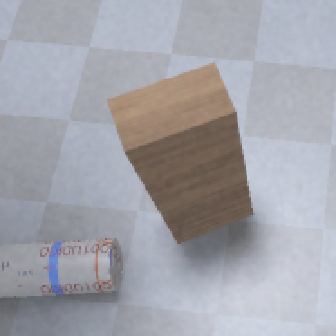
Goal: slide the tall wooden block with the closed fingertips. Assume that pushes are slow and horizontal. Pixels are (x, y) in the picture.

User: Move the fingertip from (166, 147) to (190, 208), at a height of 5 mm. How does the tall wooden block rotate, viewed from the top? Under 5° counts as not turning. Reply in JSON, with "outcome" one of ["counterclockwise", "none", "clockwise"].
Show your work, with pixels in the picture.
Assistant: In the picture, it goes mostly down.
The center of mass is at (193, 167). Projected to the push's height, it's at (206, 205).
The push's line passes left of the center of mass.
Pushing down, left of the center of mass, turns it counterclockwise.
Answer: {"outcome": "counterclockwise"}
